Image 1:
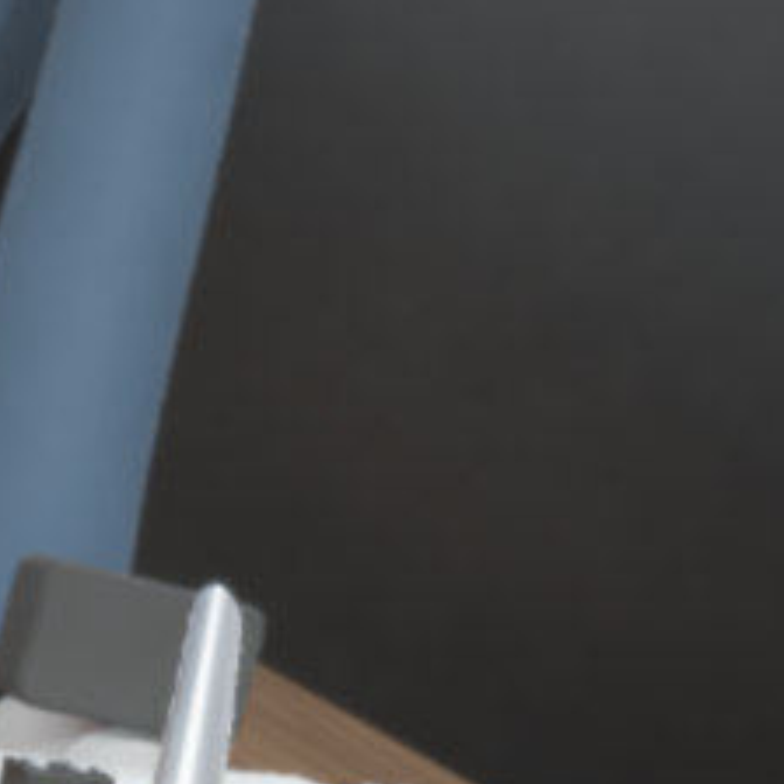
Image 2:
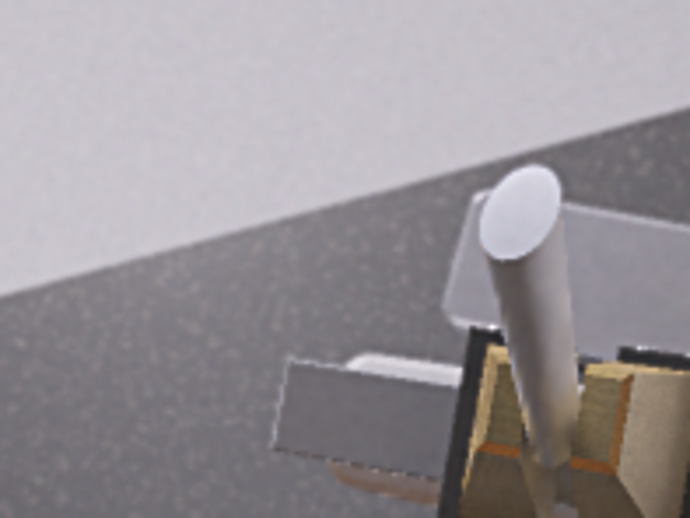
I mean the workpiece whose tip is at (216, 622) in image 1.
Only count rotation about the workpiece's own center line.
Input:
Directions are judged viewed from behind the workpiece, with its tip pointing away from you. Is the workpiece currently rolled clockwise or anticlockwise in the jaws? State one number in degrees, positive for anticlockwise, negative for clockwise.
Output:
14
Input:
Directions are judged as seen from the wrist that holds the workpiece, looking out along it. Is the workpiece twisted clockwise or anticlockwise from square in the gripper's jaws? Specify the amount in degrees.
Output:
anticlockwise, 14°
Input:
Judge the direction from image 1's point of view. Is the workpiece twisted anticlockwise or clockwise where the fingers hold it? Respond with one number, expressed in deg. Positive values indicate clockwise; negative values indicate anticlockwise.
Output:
-14
